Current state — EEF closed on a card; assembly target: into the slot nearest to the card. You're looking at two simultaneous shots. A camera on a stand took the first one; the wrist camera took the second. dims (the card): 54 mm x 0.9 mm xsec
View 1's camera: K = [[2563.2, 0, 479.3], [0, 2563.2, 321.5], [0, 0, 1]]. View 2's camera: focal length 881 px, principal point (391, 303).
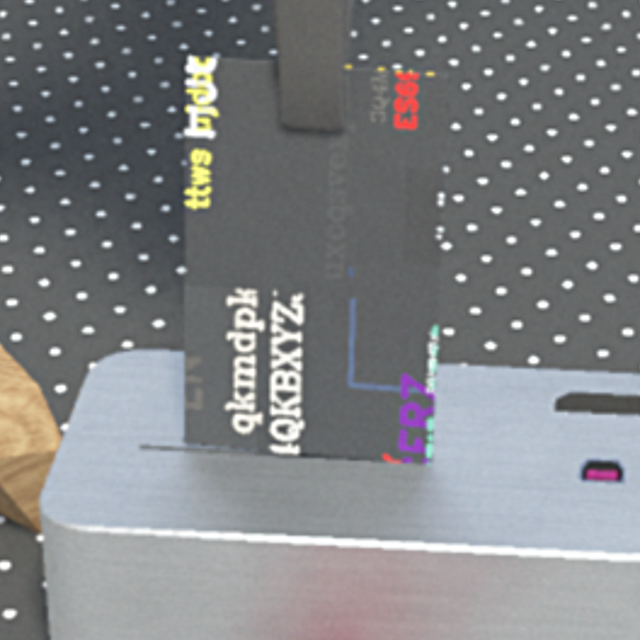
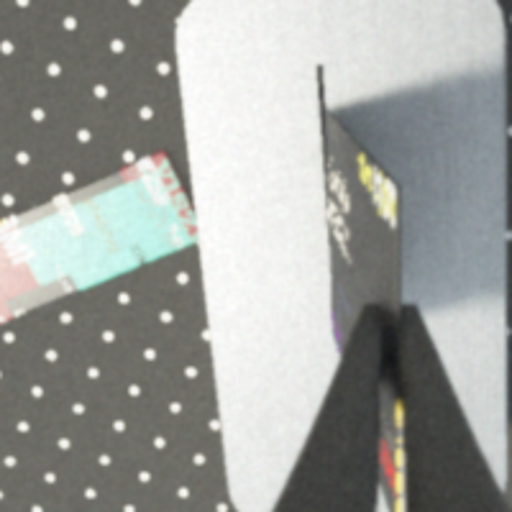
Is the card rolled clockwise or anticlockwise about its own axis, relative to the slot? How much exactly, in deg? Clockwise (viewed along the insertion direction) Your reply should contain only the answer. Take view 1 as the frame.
2 degrees clockwise

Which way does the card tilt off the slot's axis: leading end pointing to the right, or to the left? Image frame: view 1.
left

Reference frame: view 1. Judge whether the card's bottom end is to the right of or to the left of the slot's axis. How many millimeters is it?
9.3 mm right

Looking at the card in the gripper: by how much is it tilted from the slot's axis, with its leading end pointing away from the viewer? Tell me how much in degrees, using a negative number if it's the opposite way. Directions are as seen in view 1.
-10

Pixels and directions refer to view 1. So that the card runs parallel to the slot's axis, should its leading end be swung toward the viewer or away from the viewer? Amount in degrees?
10 degrees away
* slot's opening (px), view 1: (264, 453)
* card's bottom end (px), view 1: (307, 453)
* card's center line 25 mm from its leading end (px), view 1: (310, 345)
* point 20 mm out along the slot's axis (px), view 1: (261, 374)
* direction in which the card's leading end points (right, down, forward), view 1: [-0.05, 0.94, 0.34]
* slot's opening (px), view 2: (327, 186)
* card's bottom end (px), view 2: (330, 226)
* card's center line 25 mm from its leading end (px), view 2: (343, 255)
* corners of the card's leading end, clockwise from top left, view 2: (325, 115), (329, 115), (334, 328), (331, 328)
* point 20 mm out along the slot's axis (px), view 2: (321, 204)
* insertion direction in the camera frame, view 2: [0.00, -0.32, 0.95]
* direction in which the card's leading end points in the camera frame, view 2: [-0.18, -0.33, 0.93]
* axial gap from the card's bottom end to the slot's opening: 0.5 mm
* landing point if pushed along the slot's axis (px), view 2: (330, 225)
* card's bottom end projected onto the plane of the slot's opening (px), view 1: (307, 455)
